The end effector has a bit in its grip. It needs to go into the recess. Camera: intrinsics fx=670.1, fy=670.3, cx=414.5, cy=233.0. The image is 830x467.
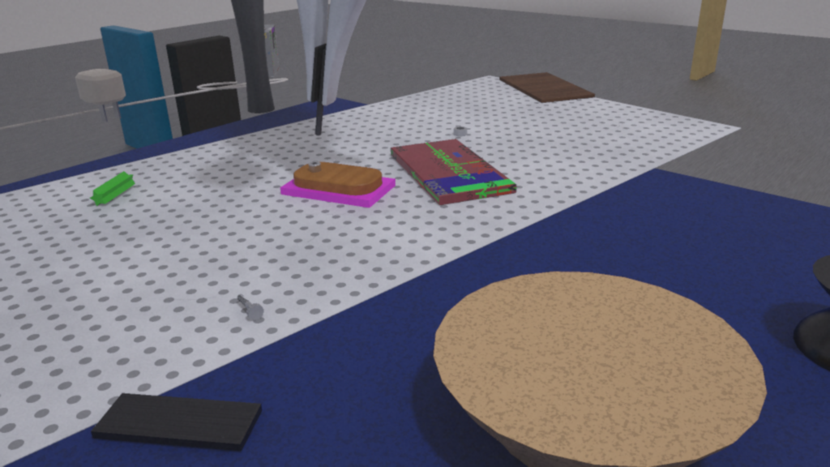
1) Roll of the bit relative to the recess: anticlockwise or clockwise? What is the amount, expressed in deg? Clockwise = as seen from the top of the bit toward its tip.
Hard to tell from this view: probably between 19° clockwise and 52° anticlockwise. I'd look again from closer, or from another side.
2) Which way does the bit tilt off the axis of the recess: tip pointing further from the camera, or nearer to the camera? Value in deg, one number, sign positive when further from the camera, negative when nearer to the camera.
6
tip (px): (318, 134)
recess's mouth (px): (314, 163)
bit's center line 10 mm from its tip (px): (319, 119)
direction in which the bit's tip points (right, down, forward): [-0.15, 0.85, 0.50]
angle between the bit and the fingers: 0°
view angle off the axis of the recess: 71°
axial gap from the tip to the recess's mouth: 19.1 mm
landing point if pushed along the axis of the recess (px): (320, 164)
